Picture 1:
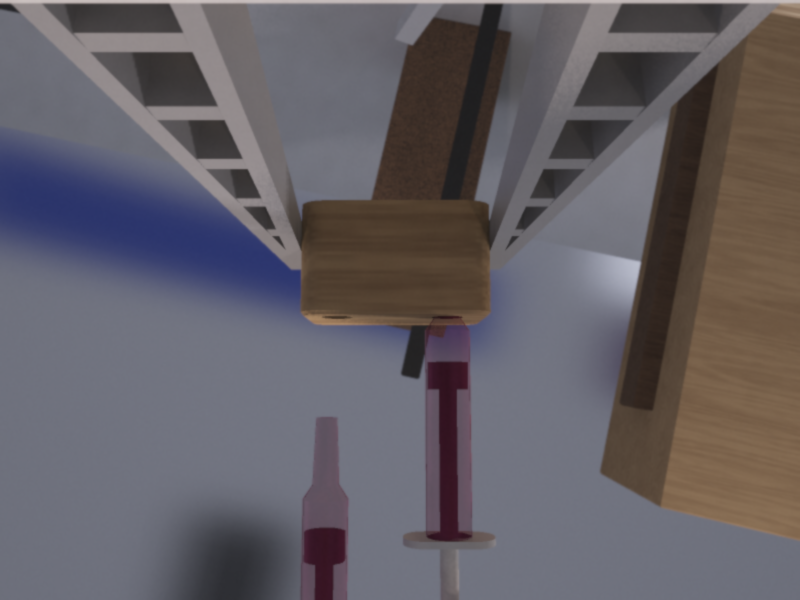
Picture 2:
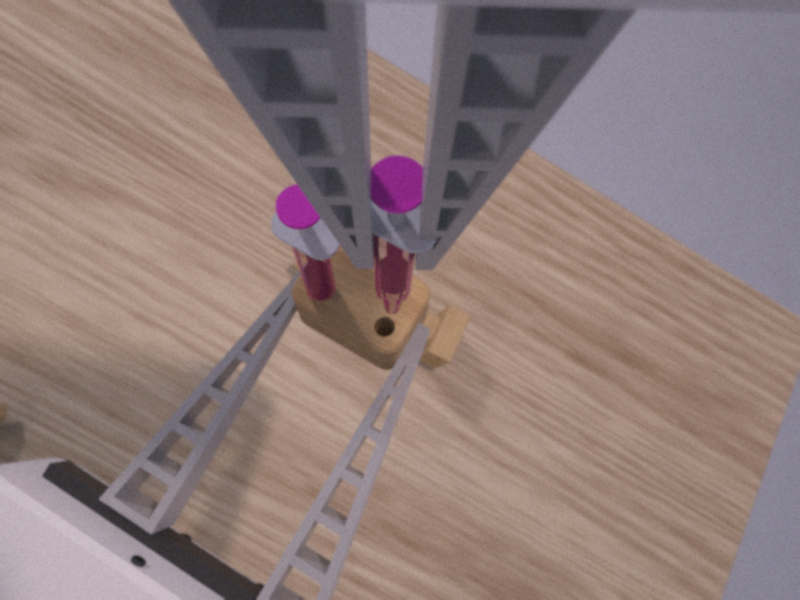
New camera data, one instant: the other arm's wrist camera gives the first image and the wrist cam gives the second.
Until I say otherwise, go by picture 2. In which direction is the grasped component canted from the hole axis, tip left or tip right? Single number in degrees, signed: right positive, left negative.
-0.3
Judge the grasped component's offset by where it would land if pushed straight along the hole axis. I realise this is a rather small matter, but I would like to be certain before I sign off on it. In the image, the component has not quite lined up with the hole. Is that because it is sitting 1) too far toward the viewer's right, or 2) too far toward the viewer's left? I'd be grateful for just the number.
1
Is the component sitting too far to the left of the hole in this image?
No
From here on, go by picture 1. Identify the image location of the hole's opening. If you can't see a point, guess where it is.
(336, 317)
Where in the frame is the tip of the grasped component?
(326, 417)
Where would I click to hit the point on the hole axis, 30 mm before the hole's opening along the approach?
(335, 454)
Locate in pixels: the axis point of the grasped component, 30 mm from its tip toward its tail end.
(324, 558)
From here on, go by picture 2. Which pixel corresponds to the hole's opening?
(384, 326)
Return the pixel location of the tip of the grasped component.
(392, 306)
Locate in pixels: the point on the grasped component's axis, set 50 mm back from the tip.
(395, 240)
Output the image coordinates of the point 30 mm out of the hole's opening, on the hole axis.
(384, 297)
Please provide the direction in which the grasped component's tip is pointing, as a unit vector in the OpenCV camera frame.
[-0.02, 0.31, 0.95]
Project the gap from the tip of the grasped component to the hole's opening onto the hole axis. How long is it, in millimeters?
22 mm
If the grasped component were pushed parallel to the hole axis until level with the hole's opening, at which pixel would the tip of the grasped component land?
(391, 327)
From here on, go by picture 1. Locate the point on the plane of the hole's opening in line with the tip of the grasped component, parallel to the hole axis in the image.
(328, 317)
